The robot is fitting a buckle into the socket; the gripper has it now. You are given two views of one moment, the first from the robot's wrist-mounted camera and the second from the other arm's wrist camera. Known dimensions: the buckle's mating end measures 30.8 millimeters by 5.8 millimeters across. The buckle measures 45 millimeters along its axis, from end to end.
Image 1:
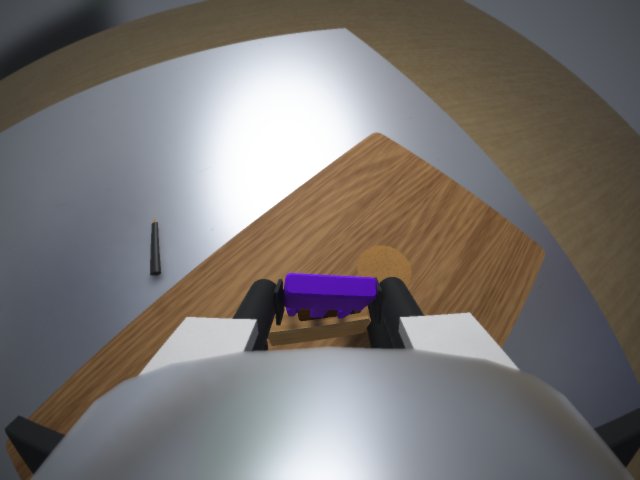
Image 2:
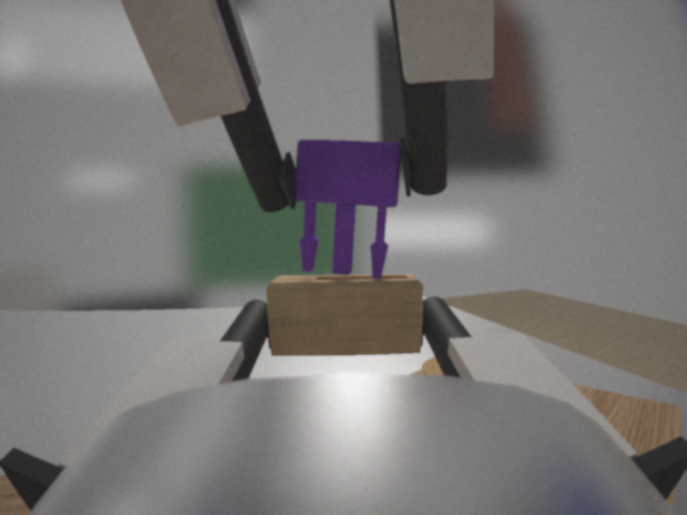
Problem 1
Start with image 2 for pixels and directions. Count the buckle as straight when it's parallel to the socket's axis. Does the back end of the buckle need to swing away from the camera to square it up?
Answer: Yes
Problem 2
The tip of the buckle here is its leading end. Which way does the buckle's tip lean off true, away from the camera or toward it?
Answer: Away
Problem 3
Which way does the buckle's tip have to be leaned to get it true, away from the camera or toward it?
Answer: Toward
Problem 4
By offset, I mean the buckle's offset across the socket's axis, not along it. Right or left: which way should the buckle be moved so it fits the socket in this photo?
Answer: right
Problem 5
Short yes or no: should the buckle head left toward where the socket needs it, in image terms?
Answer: No
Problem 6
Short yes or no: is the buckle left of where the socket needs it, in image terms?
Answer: Yes
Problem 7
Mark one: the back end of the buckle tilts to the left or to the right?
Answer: right
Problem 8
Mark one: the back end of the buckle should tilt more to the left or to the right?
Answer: left
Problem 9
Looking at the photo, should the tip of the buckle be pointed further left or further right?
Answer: It should be pointed further right.
